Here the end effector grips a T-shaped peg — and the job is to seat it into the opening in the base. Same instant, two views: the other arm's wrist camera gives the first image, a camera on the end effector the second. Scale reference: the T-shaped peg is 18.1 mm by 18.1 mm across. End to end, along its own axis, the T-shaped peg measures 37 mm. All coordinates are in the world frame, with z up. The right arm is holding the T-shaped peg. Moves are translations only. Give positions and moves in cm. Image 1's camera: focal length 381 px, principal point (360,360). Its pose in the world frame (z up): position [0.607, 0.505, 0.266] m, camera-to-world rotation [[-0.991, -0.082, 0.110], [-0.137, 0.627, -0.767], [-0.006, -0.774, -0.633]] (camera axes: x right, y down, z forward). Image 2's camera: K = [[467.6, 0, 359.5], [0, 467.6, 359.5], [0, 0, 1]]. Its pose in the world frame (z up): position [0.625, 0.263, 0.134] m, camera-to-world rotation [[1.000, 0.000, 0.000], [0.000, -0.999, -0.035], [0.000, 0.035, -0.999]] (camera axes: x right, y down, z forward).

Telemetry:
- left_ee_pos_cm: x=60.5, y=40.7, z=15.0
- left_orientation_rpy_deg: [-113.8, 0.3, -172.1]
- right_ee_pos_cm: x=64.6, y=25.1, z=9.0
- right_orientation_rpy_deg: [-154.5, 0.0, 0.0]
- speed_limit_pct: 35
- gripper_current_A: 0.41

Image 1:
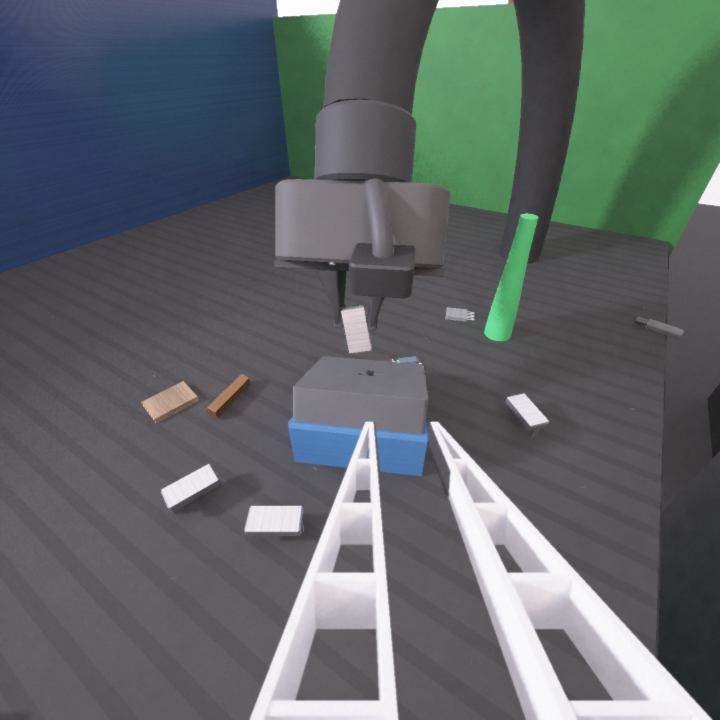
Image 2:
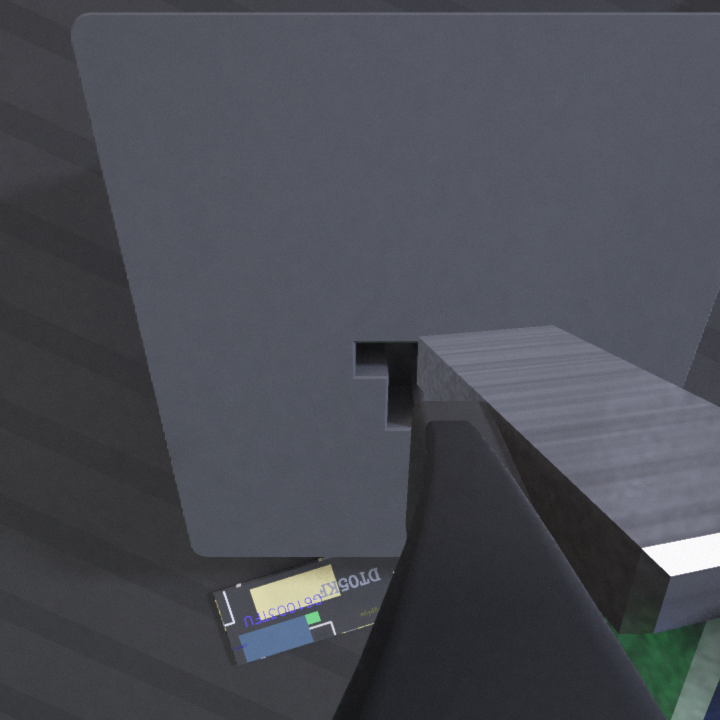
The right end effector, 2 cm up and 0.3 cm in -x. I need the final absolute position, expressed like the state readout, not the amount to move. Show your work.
Now at x=64.6, y=25.1, z=9.0
Move by x=-0.3, y=0.0, z=2.0
x: 64.6 - 0.3 = 64.3
y: 25.1 + 0.0 = 25.1
z: 9.0 + 2.0 = 11.0
Final answer: x=64.3, y=25.1, z=11.0
